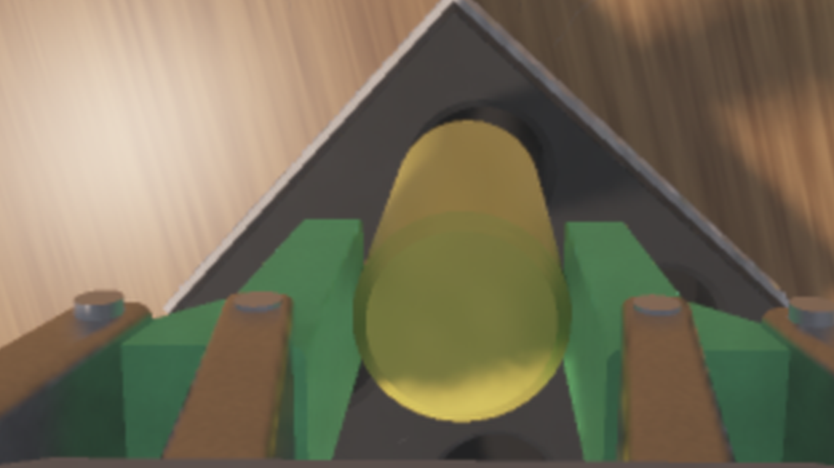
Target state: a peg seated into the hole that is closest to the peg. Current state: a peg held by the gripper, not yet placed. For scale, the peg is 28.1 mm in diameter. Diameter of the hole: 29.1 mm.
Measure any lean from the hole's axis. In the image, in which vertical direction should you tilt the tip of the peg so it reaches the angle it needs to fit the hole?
Up
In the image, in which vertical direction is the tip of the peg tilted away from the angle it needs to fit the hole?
Down
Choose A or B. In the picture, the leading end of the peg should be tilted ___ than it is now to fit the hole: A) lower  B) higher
B
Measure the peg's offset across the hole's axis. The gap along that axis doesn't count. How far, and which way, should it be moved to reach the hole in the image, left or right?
3 mm right
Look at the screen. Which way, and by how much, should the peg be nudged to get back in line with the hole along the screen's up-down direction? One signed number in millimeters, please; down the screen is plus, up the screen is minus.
+2 mm
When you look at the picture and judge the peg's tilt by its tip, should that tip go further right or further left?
The tip should go further left.
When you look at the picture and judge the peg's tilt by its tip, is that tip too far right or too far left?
The tip is too far right.
